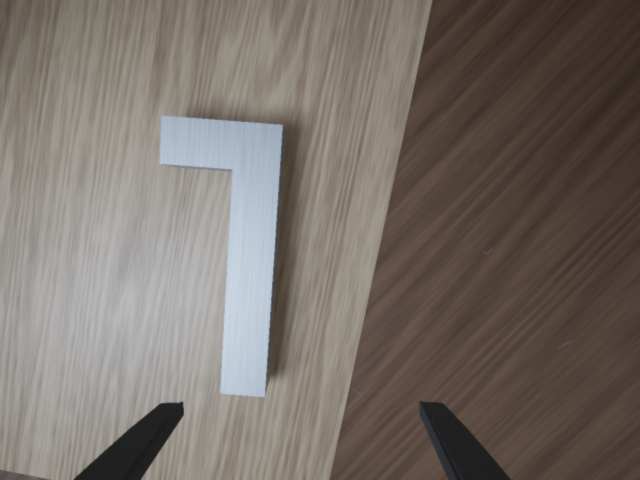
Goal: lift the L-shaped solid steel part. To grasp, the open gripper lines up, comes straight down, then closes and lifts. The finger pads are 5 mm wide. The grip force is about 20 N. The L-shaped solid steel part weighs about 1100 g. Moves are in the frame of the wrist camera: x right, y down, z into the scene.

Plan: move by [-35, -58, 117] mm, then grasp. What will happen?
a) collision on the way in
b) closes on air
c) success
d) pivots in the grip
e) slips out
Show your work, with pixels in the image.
Open fingertips: [193, 234] and [315, 233]
Their height above the table: 13 mm
Way in: clear.
The fingers overlap it by 10 mm from their tips.
Width at the pads: 27 mm
Once gripped, the pads press on it about 5° from head-on.
Weight: about 1100 g
Center of mass: [243, 237], 9 mm horizontally from the middle of where it's gripped
The pads can hold that.
Answer: c

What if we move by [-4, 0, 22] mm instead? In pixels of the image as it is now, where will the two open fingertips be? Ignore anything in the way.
[192, 382] and [393, 382]

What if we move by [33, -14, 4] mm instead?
[288, 360] and [517, 359]

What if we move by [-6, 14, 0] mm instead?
[165, 452] and [400, 452]
